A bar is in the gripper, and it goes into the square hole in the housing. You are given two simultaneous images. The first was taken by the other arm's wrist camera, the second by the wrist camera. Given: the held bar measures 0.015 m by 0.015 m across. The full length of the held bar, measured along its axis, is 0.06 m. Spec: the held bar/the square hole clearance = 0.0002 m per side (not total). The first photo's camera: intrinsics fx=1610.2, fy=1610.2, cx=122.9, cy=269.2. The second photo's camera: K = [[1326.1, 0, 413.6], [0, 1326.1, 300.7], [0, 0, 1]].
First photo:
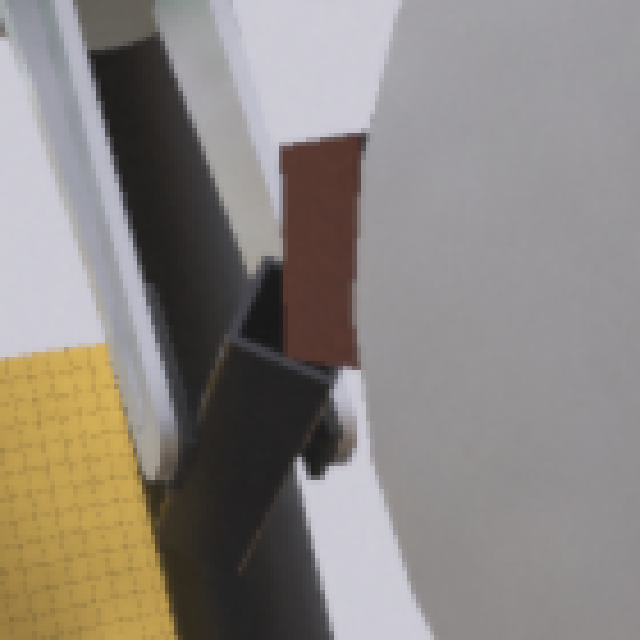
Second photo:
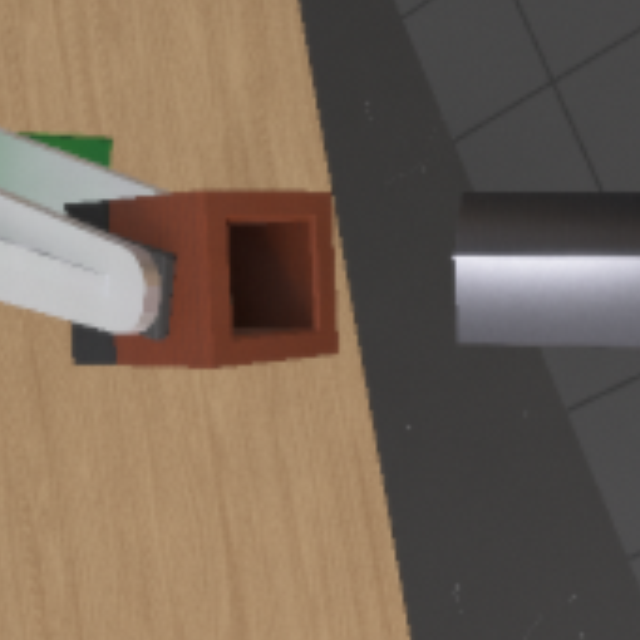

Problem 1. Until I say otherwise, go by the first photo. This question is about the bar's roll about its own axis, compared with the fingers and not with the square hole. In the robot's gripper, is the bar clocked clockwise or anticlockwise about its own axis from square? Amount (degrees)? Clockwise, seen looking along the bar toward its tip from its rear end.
32.8° anticlockwise
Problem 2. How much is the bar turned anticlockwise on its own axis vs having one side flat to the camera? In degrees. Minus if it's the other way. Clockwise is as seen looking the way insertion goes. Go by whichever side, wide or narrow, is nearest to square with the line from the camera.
-1.0
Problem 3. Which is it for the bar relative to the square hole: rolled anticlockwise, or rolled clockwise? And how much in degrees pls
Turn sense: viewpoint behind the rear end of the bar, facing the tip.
31.8° anticlockwise
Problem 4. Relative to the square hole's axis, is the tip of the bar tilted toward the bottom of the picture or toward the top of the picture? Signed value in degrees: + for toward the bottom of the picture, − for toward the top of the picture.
-34.0
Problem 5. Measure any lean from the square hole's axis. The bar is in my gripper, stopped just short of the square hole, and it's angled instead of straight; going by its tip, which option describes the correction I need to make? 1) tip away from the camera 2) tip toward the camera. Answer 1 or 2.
1
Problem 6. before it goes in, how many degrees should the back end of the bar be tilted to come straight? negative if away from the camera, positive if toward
+7.7°
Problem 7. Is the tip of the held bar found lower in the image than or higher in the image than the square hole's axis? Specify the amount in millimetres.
9 mm lower
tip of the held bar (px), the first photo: (298, 318)
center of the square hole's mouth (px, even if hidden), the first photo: (380, 247)
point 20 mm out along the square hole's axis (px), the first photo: (313, 247)
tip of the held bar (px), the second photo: (460, 267)
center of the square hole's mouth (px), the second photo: (275, 276)
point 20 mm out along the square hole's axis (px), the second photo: (382, 272)
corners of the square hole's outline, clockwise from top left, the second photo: (229, 220), (312, 219), (317, 328), (235, 335)
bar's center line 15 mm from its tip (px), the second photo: (576, 268)
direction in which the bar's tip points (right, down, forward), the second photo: [-0.99, -0.02, 0.11]
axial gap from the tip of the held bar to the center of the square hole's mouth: 26 mm
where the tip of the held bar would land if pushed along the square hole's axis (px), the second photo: (322, 272)
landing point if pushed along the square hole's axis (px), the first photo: (382, 327)
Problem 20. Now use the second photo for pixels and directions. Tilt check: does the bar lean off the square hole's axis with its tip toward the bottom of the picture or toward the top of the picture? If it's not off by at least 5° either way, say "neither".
neither
